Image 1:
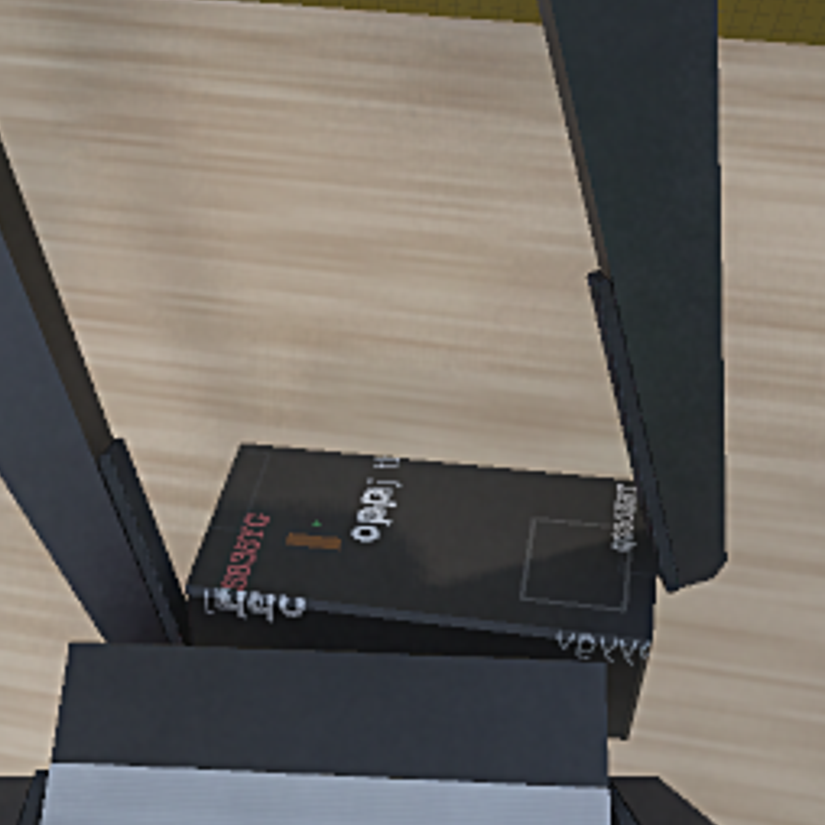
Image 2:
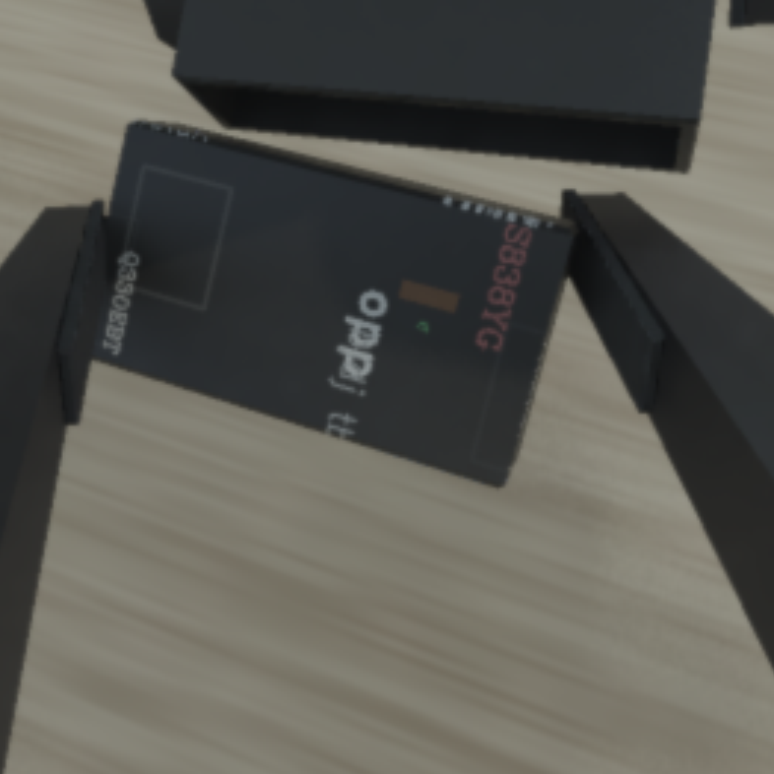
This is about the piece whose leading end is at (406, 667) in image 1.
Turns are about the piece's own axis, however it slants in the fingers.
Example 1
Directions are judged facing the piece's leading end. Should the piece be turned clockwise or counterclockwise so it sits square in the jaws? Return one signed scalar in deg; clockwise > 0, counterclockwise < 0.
-18

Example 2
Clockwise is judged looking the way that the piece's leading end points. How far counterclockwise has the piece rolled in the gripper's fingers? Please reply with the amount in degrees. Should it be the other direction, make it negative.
+18

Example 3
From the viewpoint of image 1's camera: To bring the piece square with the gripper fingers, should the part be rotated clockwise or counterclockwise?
Counterclockwise

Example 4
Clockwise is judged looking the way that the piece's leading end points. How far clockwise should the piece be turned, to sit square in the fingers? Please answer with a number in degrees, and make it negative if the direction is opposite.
+18
